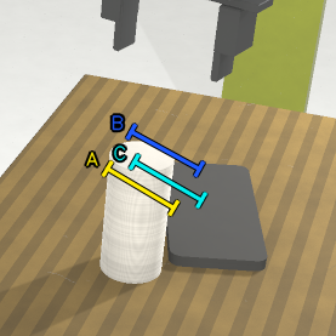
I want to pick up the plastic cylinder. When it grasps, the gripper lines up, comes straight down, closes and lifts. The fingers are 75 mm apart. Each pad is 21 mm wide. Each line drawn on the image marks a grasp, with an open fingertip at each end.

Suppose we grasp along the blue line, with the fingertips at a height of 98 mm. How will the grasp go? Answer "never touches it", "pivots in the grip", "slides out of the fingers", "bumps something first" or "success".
slides out of the fingers
